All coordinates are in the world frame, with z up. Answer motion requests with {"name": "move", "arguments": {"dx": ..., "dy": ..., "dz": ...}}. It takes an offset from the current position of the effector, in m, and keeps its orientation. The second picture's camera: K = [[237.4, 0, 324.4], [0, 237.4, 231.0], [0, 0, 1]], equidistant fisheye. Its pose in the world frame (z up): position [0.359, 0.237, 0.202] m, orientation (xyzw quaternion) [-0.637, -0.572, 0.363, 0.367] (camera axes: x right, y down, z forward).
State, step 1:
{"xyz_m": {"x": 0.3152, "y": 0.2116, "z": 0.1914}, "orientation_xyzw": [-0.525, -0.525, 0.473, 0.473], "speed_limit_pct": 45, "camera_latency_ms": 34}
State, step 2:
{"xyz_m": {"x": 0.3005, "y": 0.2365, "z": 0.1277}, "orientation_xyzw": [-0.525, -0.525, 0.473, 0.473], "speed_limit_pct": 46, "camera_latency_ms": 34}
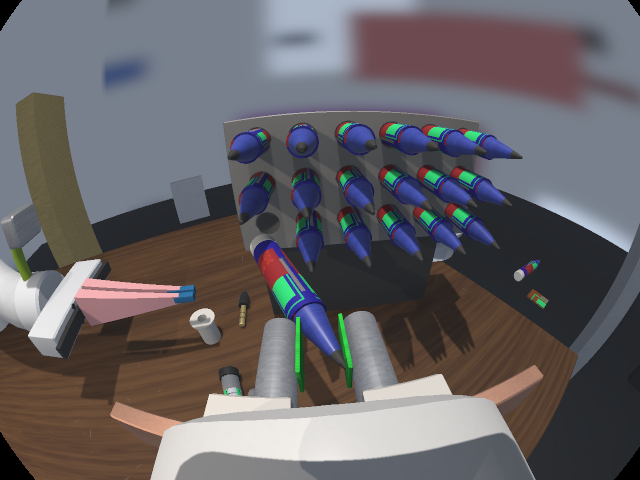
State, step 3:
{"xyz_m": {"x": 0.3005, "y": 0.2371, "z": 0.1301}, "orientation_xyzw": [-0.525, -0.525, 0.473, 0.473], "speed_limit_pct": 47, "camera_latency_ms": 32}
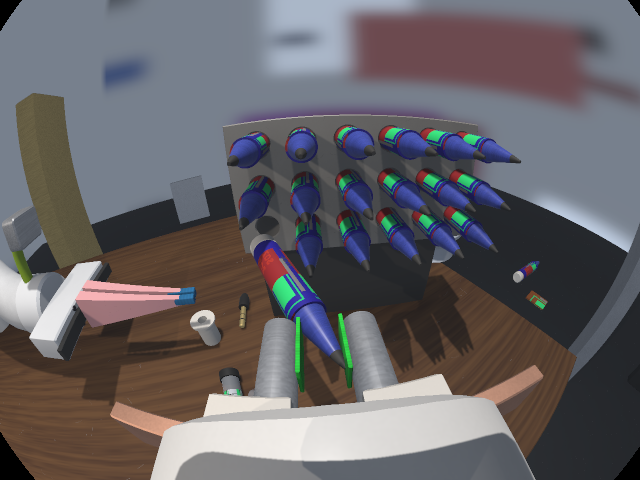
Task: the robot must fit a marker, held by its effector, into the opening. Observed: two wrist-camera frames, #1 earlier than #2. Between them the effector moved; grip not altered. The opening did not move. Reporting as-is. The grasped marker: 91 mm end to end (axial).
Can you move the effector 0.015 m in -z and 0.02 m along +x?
{"name": "move", "arguments": {"dx": 0.0200, "dy": 0.0000, "dz": -0.0150}}
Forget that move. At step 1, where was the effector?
{"x": 0.3152, "y": 0.2116, "z": 0.1914}
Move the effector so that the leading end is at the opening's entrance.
{"name": "move", "arguments": {"dx": -0.0251, "dy": 0.0000, "dz": -0.0002}}
